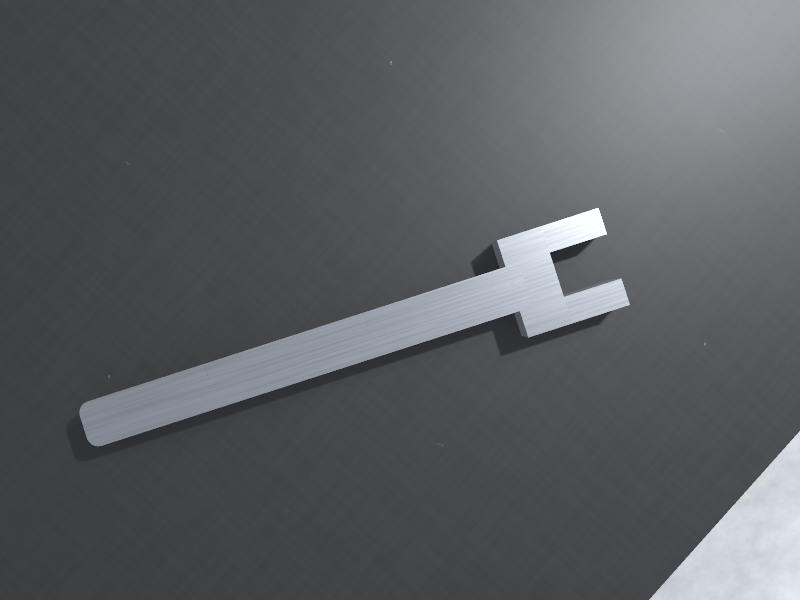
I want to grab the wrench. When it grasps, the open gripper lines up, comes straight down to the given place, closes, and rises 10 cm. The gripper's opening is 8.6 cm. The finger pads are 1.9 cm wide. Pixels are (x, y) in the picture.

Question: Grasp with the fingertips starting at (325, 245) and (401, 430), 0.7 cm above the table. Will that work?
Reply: Yes.
